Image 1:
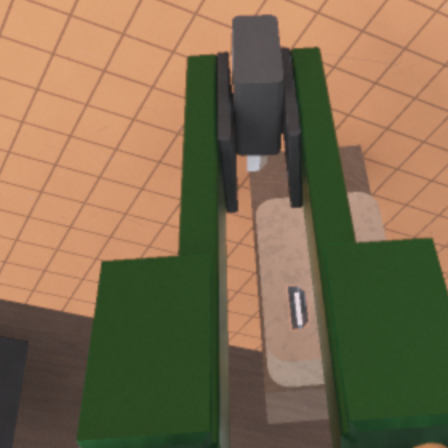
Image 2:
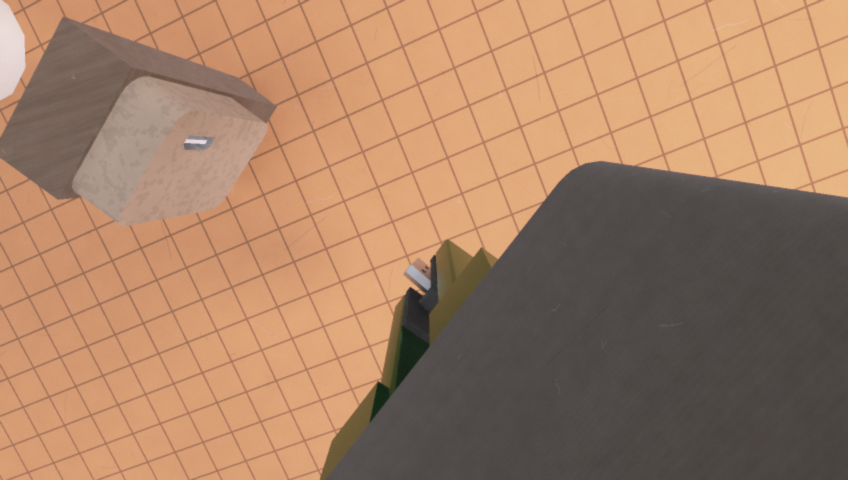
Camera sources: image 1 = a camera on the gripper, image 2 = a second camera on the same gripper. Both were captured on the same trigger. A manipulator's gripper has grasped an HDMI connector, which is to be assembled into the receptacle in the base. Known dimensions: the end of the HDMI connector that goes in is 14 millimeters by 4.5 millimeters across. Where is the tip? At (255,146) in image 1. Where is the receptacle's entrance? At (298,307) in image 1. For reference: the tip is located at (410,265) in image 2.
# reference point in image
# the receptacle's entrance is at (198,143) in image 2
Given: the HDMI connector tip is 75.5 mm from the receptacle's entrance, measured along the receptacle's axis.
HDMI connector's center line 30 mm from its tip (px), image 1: (256,53)
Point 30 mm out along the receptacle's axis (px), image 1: (297,249)
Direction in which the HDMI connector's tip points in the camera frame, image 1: [-0.02, 0.63, 0.78]
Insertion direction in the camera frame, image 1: [0.04, 0.68, 0.73]
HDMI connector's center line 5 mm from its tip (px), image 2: (422,276)
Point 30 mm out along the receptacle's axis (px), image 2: (276,200)
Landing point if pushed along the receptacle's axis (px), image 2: (209,117)
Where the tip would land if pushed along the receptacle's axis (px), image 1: (268,316)
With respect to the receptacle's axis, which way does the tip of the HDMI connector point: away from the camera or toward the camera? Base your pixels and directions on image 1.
Away
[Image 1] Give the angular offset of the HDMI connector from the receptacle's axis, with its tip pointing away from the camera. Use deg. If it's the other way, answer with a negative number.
4
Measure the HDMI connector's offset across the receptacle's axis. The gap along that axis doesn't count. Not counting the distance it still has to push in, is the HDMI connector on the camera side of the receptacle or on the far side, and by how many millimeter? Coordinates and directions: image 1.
On the camera side, 2.7 mm.
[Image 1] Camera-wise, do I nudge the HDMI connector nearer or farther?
farther
